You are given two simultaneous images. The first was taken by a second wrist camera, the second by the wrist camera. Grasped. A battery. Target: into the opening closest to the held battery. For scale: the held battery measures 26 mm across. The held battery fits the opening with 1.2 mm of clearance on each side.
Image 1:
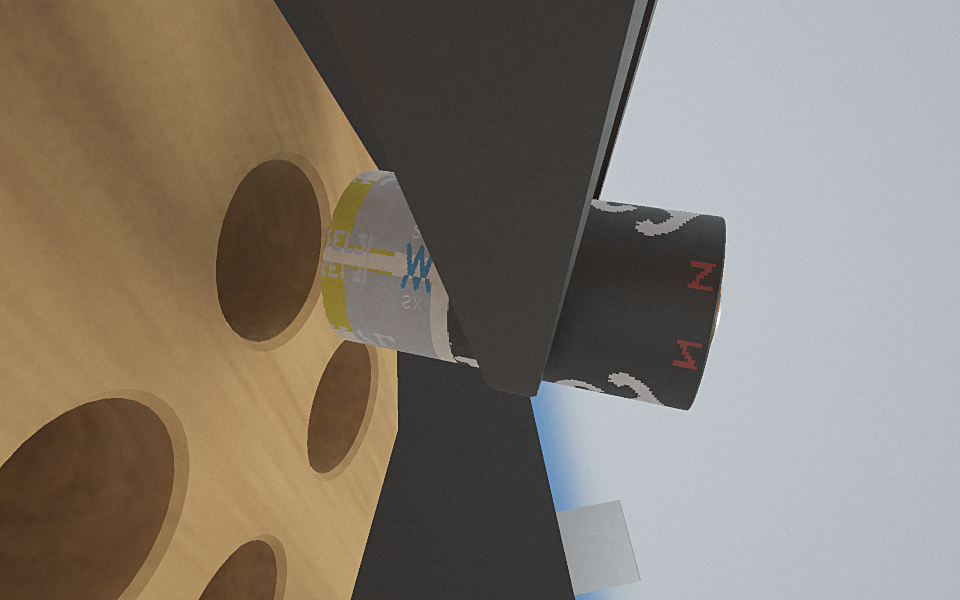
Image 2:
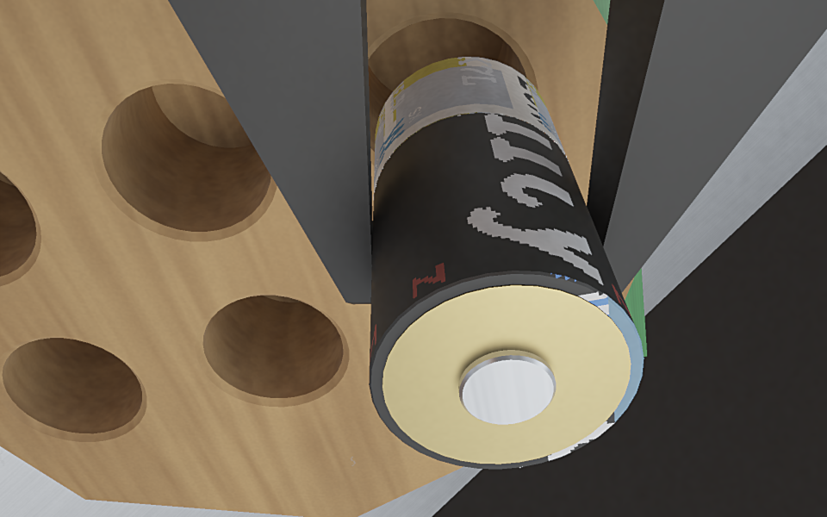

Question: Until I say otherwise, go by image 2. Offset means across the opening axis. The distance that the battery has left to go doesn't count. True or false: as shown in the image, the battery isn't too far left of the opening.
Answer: True
